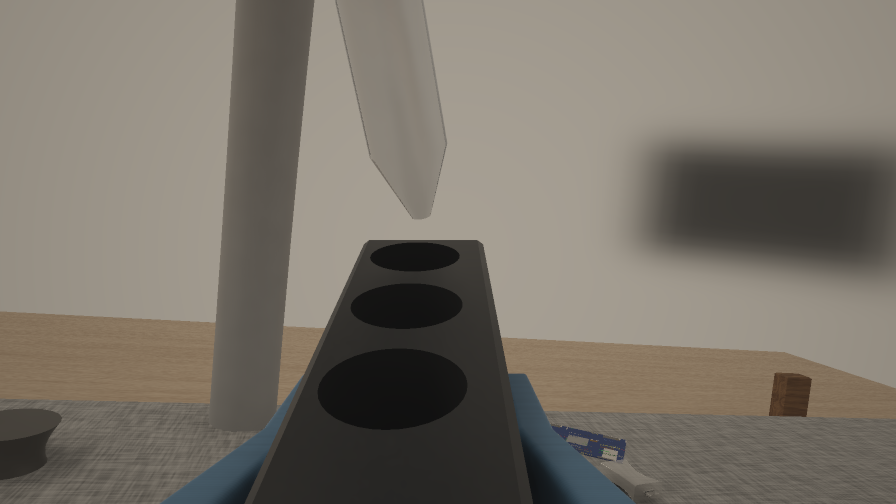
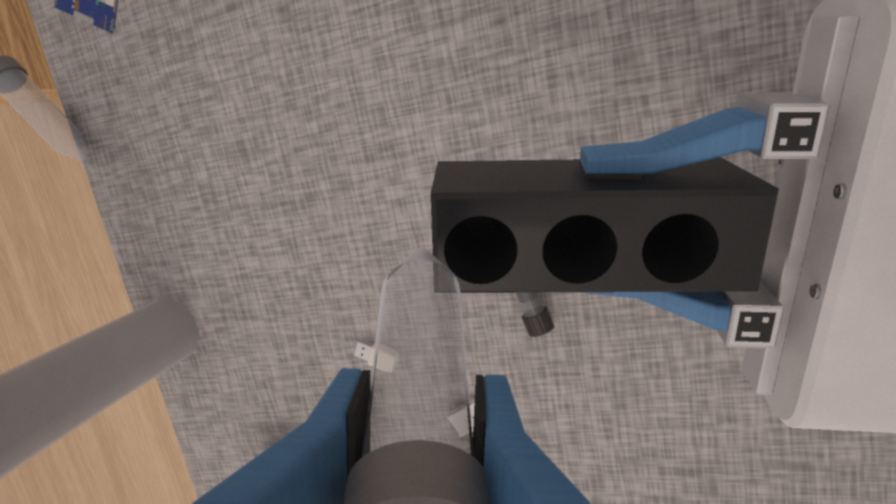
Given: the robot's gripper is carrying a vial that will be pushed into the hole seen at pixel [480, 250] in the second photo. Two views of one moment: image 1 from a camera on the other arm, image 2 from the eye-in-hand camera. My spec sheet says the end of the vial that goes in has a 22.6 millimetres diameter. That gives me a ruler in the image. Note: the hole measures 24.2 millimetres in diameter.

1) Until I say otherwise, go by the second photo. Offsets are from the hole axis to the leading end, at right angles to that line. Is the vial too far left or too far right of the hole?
left
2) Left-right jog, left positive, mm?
-18.9 mm
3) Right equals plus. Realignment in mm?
18.9 mm
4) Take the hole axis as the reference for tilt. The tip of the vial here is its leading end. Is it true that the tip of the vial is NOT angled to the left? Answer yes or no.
no
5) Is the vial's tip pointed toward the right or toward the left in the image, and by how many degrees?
Toward the left, 4°
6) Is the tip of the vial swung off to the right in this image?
No.
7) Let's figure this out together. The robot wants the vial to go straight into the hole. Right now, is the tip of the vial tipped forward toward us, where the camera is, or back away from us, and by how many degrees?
Forward toward us, 9 degrees.
